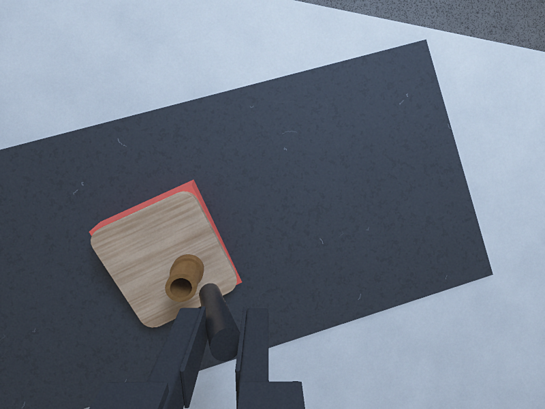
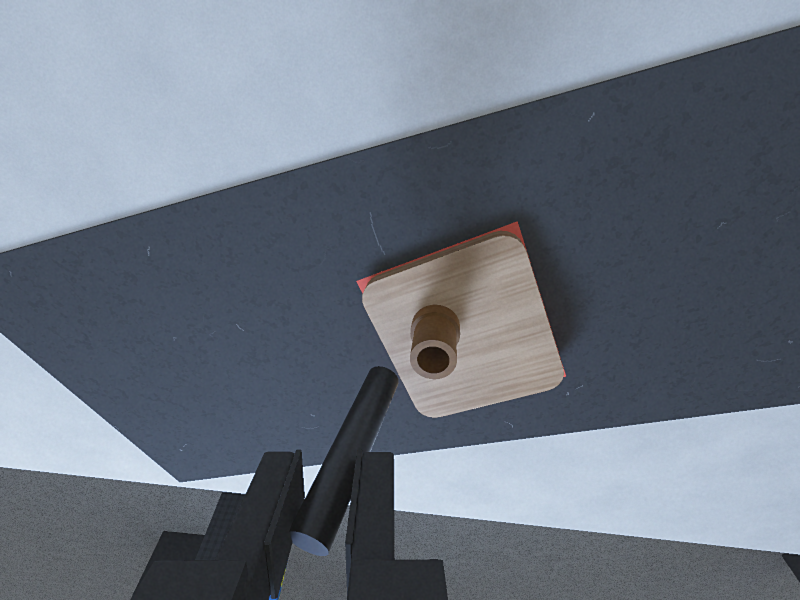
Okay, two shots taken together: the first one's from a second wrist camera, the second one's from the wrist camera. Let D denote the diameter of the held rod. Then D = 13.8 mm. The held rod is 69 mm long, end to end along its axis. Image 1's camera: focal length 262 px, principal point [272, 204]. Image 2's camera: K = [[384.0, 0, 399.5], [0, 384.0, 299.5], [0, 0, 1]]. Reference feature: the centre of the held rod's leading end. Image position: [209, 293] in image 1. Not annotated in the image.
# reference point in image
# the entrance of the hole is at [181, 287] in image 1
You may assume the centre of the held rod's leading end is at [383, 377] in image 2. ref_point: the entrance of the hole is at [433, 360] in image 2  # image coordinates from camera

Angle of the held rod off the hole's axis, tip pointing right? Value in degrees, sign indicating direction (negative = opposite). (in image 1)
-7.3

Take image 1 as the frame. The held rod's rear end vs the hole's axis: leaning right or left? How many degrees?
Right, 7.3 degrees
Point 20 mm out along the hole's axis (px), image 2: [431, 387]

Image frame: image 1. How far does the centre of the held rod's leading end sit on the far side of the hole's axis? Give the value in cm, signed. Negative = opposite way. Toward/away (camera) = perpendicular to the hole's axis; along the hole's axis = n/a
-0.75

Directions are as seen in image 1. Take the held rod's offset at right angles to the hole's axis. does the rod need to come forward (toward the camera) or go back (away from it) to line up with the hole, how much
back, 7.5 mm
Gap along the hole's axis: 1.37 cm
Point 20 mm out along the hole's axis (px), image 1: [175, 303]

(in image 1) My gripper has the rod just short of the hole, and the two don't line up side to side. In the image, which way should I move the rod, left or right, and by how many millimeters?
Left, 19.6 mm
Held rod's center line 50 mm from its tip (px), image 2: [334, 485]
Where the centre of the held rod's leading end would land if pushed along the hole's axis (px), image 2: [388, 359]
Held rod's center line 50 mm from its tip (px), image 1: [220, 325]
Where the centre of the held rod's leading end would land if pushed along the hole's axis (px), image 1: [211, 283]

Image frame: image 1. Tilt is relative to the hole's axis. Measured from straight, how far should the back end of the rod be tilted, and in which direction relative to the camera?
13.3°, away from the camera

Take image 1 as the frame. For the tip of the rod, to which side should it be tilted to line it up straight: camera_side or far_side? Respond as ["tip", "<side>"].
["tip", "camera_side"]

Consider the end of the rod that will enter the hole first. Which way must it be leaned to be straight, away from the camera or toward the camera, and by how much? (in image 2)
Away from the camera, 11.9°

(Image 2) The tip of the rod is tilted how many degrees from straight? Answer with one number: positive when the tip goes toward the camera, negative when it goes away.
+11.9°
